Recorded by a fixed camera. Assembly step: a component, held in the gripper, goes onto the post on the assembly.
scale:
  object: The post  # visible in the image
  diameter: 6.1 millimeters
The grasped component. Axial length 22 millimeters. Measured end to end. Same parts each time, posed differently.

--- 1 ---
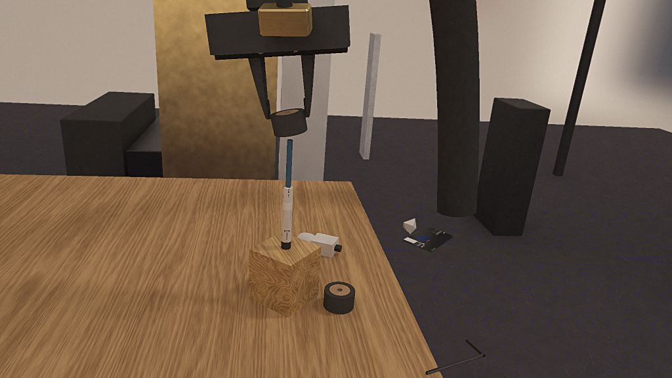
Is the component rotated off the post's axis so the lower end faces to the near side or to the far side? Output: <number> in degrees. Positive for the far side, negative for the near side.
-1.6
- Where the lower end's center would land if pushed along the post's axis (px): x=290, y=138
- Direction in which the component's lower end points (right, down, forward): [0.15, 0.93, 0.34]

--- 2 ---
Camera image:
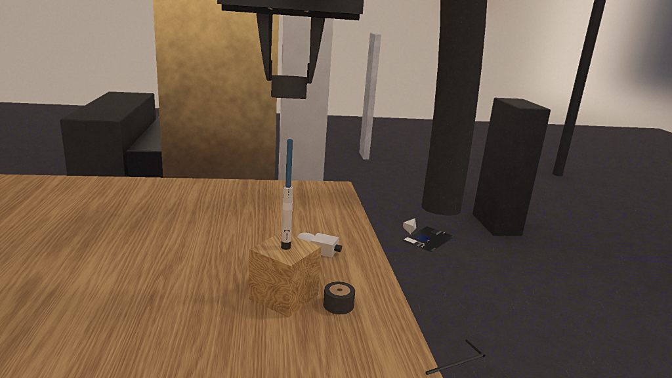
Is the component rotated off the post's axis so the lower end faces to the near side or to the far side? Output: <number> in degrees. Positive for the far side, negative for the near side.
-9.3
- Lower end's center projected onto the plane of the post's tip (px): x=287, y=140
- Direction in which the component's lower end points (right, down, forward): [-0.05, 0.98, 0.20]

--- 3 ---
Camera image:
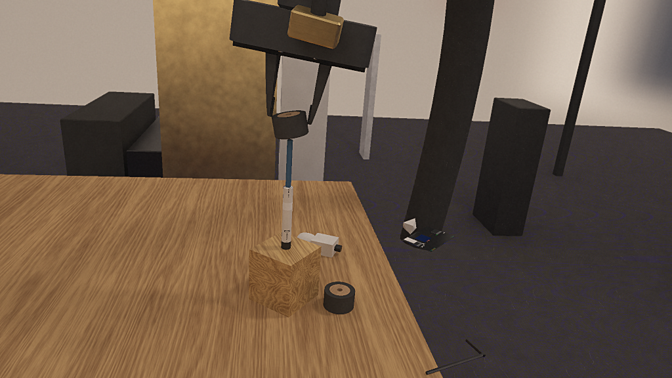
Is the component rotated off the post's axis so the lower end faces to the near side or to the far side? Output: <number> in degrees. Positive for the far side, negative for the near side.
-0.9
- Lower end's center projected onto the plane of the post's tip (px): x=291, y=139
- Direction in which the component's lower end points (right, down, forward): [0.13, 0.93, 0.35]
